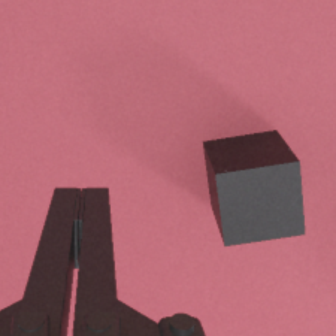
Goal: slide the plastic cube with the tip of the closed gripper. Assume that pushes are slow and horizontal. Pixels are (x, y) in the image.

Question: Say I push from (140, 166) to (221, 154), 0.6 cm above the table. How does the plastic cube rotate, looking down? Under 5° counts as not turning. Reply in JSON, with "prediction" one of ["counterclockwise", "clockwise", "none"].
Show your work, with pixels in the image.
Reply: In the image, it goes mostly right.
The center of mass is at (251, 185). Projected to the push's height, it's at (245, 173).
The push's line passes above the center of mass.
Pushing right, above the center of mass, turns it clockwise.
Answer: {"prediction": "clockwise"}
